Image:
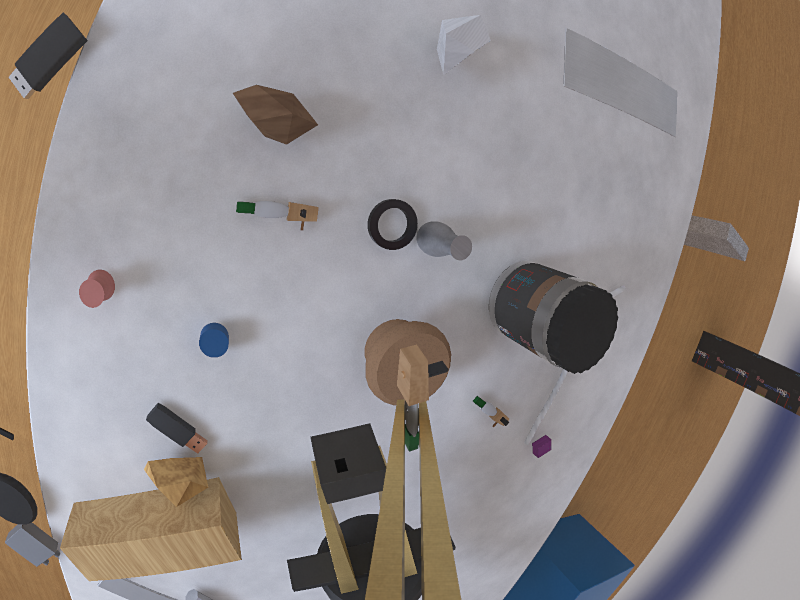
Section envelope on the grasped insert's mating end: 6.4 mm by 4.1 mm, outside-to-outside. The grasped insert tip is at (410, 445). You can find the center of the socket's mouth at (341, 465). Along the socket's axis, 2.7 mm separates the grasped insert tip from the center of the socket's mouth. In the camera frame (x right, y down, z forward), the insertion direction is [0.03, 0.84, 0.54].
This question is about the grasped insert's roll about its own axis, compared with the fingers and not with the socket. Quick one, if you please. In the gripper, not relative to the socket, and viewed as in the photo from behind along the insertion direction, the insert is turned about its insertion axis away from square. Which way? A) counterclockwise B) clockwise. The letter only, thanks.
A
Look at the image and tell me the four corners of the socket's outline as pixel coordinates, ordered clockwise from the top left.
(334, 460), (344, 457), (348, 470), (337, 473)
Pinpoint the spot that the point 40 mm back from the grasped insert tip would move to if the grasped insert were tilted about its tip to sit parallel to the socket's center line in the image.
(409, 373)
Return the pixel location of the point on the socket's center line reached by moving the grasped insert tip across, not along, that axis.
(340, 461)
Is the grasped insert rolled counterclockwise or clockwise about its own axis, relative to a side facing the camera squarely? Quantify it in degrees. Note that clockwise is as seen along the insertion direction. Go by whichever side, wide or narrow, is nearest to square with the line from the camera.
Counterclockwise, 25°
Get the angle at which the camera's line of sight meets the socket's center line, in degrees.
35°
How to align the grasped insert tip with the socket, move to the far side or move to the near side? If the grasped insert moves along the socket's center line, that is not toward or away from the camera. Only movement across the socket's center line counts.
Near side
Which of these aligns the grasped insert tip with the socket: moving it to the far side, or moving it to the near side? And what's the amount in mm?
Near side, 4 mm
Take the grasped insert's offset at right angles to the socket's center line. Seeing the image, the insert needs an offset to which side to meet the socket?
The left
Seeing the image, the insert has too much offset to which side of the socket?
The right
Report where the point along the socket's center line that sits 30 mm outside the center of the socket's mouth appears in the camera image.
(329, 416)
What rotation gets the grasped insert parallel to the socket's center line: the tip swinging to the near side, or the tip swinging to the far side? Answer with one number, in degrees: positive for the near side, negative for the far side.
1
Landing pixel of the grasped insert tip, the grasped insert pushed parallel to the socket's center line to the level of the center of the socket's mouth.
(410, 449)
